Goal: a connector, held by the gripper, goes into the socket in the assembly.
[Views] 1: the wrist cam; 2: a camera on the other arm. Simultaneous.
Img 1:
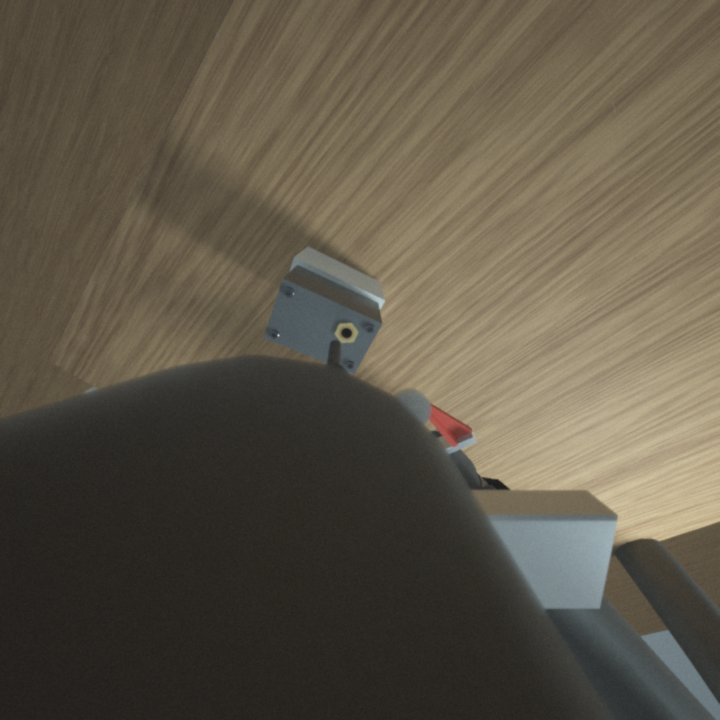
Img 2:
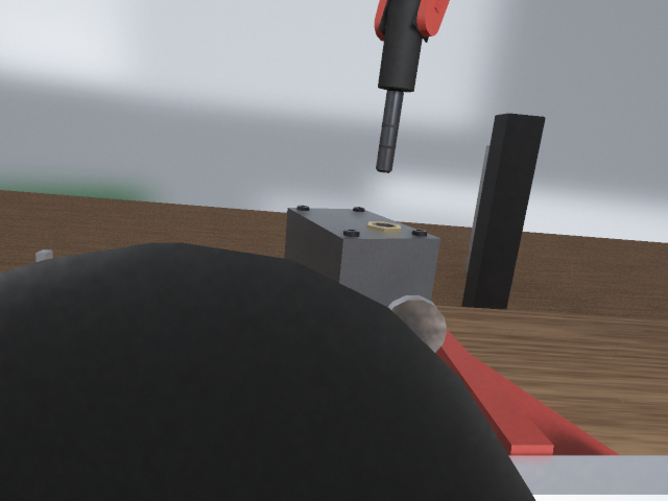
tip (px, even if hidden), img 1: (335, 344)
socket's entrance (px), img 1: (346, 333)
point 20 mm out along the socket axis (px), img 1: (344, 348)
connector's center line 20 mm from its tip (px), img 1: (333, 364)
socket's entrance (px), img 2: (384, 225)
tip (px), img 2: (383, 172)
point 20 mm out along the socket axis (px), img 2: (390, 172)
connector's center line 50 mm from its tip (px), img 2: (404, 29)
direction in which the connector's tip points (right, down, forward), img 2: [-0.12, 0.96, 0.27]
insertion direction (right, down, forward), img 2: [-0.09, 0.97, 0.24]
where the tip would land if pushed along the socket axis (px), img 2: (377, 222)
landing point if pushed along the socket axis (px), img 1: (338, 329)
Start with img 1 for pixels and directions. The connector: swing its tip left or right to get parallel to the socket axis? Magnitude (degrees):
right, 2°
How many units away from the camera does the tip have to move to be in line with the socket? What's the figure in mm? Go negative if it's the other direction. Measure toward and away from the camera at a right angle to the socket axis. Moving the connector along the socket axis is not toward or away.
2
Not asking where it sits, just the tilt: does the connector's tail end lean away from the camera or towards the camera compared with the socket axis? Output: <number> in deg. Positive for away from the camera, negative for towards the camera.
0
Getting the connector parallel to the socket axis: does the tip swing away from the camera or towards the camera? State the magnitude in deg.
0°
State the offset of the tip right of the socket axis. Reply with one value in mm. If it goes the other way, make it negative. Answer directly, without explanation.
-5
